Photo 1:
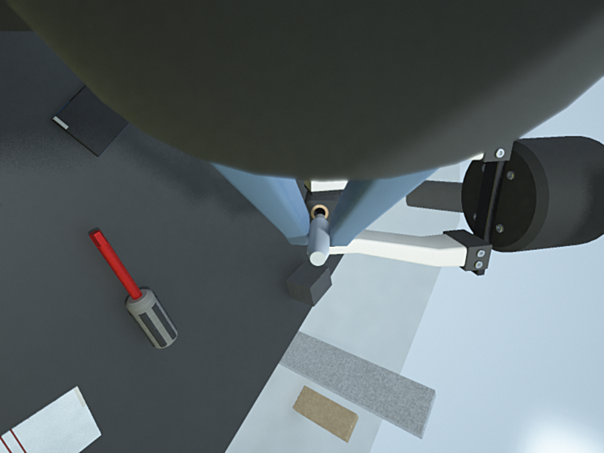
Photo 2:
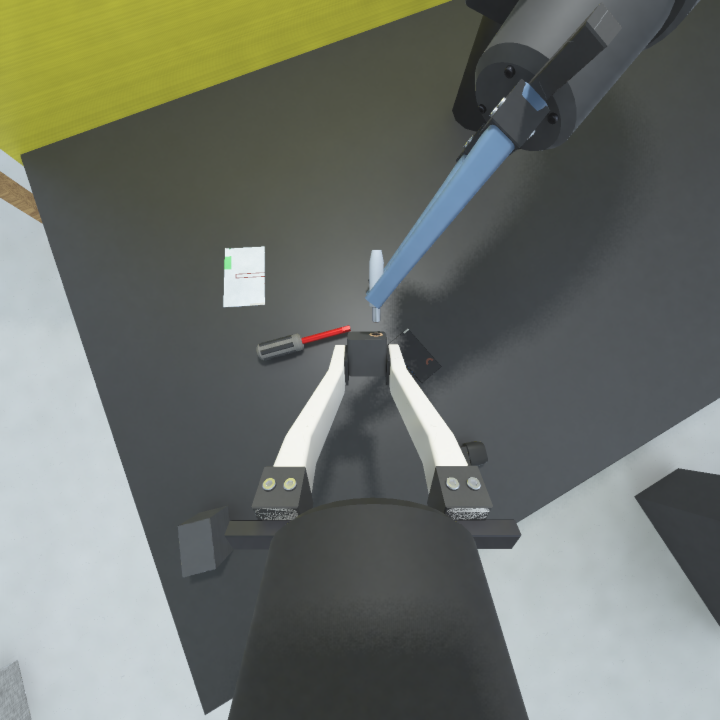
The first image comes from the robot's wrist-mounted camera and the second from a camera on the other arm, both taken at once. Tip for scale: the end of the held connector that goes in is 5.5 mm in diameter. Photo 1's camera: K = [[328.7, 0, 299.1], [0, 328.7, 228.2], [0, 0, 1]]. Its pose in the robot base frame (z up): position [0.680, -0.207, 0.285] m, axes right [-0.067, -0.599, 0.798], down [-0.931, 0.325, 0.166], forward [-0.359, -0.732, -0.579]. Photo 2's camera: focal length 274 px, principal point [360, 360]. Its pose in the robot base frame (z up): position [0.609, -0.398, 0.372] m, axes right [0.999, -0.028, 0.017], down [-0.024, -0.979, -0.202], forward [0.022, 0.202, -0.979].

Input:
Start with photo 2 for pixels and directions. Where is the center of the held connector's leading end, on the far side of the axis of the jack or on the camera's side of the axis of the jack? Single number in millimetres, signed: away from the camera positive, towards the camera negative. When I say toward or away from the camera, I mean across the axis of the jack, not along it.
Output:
-0.3
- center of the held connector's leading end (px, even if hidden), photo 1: [320, 218]
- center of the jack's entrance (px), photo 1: [319, 213]
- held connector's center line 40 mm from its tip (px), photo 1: [318, 252]
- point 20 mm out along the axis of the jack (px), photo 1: [319, 226]
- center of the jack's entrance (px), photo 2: [376, 334]
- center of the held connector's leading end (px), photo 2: [376, 322]
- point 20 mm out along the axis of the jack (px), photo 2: [376, 305]
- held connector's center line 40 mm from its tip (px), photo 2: [376, 258]
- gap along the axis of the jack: 8.7 mm
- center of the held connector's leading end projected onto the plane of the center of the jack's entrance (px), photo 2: [376, 334]
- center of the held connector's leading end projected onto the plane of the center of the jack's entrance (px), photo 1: [320, 213]
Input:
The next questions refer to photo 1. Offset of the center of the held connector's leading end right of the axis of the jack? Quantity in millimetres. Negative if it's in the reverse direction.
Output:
0.3
